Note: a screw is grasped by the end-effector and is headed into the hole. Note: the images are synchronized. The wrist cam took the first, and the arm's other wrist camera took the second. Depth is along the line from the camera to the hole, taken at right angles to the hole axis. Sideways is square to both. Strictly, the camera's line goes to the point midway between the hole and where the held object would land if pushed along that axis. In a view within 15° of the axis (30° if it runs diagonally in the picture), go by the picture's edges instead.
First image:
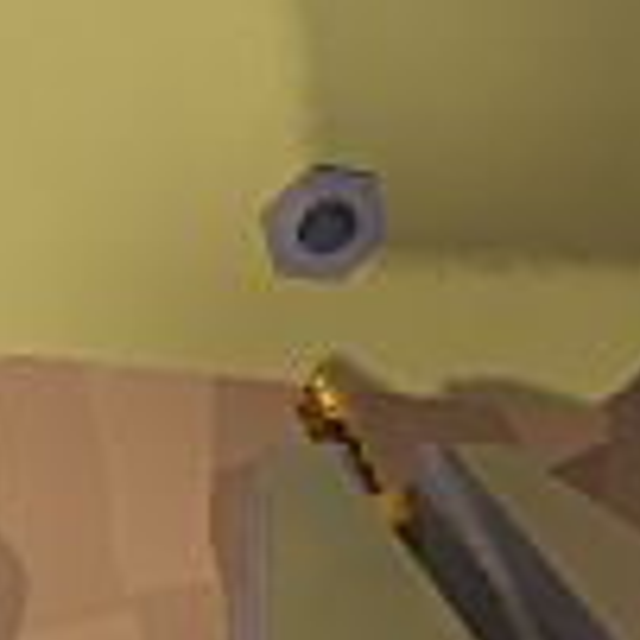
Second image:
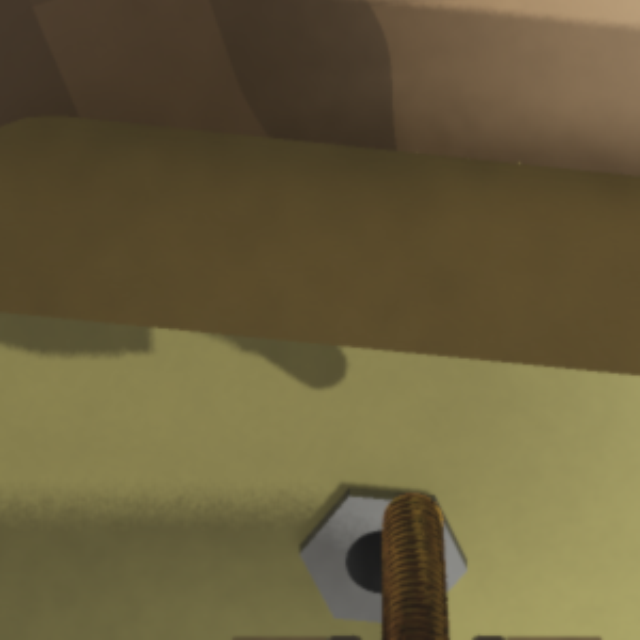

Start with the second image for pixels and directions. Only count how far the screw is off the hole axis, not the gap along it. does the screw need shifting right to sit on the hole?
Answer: no

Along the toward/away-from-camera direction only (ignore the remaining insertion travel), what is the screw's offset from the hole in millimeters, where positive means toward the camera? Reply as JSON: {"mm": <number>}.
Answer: {"mm": 10.8}

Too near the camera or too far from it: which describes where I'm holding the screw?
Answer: Too near the camera.

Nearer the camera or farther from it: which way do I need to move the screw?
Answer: Farther from it.
